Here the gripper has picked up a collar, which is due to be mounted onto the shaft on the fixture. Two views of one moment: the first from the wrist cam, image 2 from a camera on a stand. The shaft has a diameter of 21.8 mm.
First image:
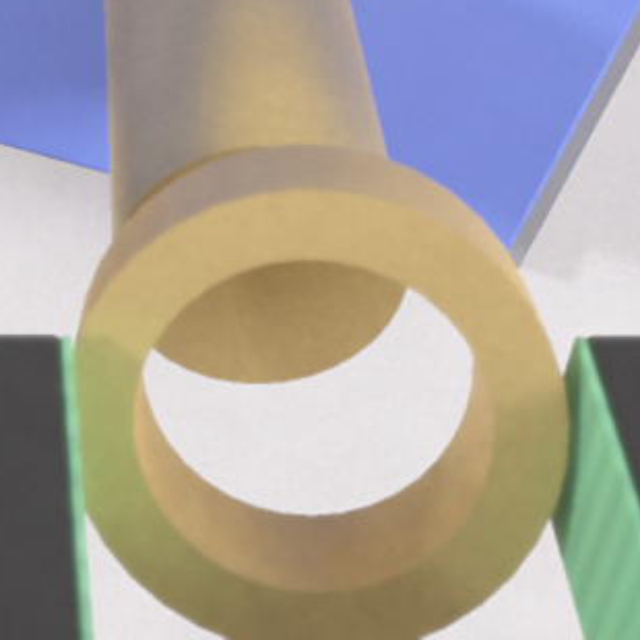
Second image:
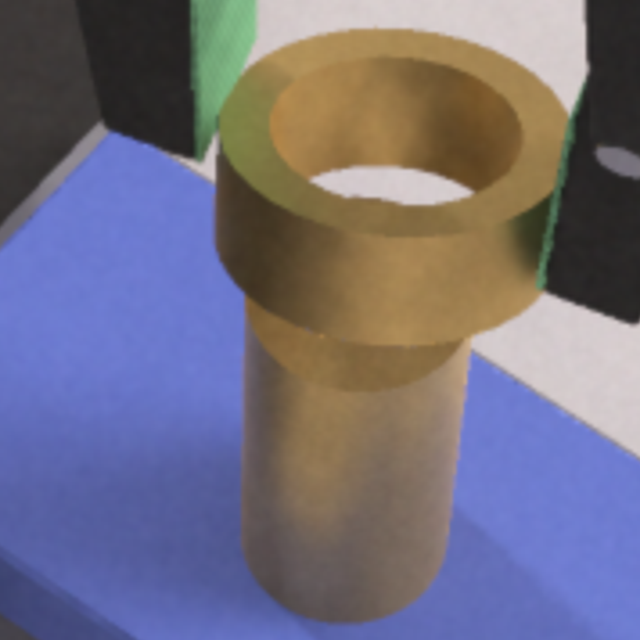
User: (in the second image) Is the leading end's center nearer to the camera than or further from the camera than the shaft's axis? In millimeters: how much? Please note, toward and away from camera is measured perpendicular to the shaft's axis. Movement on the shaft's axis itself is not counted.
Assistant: 1 mm nearer

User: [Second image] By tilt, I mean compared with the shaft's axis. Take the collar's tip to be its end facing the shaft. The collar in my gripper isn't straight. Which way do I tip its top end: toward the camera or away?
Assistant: Toward the camera.

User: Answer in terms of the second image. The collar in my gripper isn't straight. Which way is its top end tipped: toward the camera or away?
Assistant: Away from the camera.

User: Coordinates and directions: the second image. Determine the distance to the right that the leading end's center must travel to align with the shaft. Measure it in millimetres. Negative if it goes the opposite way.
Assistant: -2

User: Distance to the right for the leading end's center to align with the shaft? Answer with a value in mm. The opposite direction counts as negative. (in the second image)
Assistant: -2
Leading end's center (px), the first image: (304, 363)
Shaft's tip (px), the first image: (260, 269)
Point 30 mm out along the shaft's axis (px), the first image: (300, 559)
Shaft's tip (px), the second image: (360, 293)
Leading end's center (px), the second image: (386, 239)
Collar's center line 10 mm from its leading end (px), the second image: (394, 148)
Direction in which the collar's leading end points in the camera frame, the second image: [-0.04, 0.68, 0.74]
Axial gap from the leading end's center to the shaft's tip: 10 mm
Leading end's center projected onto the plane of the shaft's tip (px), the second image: (381, 303)
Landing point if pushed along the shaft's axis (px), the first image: (290, 274)
